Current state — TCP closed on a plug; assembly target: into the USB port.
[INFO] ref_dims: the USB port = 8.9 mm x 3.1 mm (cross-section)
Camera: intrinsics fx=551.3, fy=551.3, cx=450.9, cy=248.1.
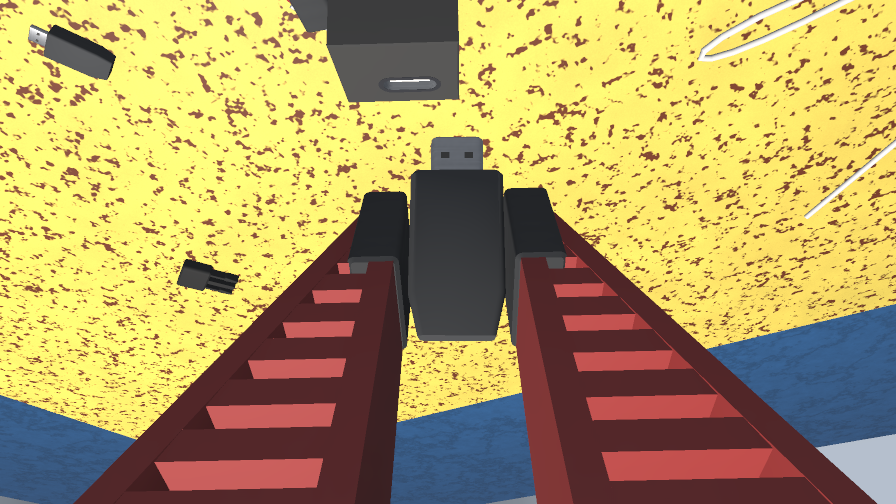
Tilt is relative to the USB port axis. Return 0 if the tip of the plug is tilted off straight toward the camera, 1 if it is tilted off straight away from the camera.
1
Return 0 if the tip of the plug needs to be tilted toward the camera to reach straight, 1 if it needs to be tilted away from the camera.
0
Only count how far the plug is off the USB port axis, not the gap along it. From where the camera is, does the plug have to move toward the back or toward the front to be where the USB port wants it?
back
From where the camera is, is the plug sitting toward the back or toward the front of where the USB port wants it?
front
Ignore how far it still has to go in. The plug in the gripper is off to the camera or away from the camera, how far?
To the camera, 0.8 mm.
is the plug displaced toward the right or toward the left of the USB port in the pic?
toward the right
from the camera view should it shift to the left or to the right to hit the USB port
to the left
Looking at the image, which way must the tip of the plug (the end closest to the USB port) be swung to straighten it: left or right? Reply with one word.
left
